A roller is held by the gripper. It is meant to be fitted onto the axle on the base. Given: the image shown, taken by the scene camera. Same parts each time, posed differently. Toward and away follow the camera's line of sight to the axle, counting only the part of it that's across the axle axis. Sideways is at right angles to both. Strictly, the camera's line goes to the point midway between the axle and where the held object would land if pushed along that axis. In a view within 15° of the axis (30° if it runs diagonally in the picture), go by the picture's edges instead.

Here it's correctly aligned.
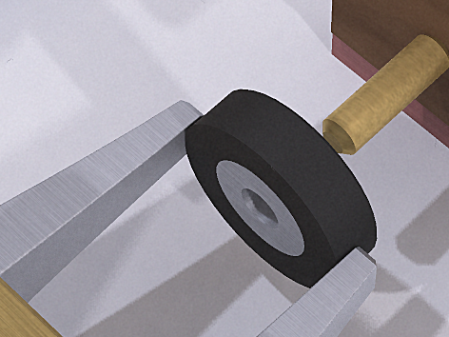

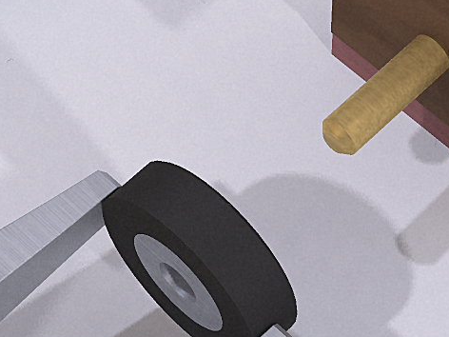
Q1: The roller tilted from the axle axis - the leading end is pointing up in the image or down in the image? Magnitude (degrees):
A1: 0.0 deg
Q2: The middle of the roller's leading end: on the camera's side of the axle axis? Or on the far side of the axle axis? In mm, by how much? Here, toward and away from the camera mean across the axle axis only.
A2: camera's side, 0.3 mm

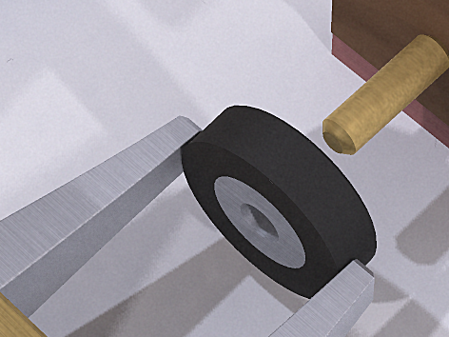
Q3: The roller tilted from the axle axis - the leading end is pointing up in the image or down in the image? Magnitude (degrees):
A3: up, 2.5 deg
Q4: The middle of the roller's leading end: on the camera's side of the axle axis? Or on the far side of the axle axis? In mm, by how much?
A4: far side, 4.5 mm

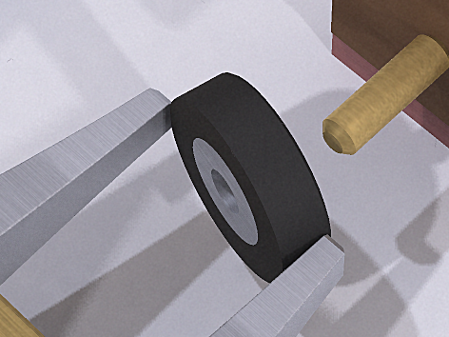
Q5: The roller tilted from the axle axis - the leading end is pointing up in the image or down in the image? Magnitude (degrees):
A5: down, 11.9 deg
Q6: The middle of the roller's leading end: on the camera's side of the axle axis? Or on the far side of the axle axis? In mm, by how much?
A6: far side, 5.5 mm

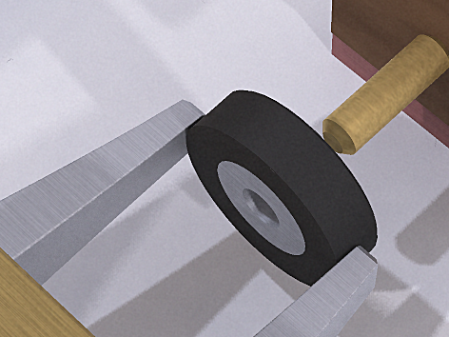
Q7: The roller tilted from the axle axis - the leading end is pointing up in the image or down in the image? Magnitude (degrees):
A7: up, 0.5 deg
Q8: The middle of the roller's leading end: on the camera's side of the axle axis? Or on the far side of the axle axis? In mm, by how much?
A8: far side, 1.4 mm

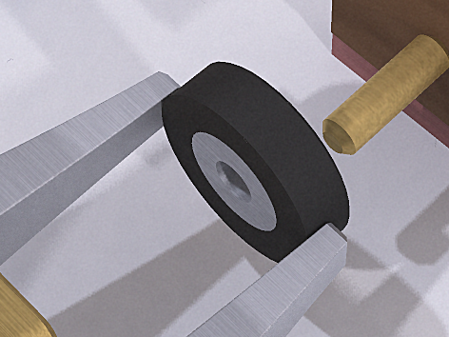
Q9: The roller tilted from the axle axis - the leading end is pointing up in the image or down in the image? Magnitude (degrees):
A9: down, 2.1 deg

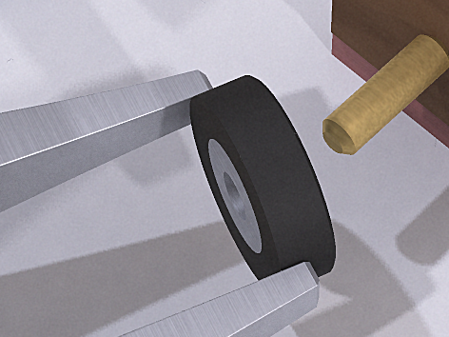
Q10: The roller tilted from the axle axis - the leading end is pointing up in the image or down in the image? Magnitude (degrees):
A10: down, 18.4 deg
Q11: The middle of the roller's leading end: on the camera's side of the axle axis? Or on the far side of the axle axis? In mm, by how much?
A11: camera's side, 3.4 mm

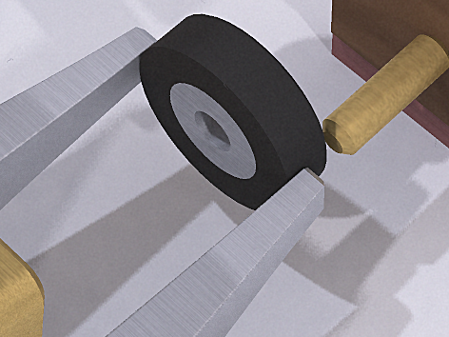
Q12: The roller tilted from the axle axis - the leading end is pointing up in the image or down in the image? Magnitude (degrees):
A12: down, 0.2 deg
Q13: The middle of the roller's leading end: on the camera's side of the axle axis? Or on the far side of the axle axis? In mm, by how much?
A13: far side, 8.0 mm
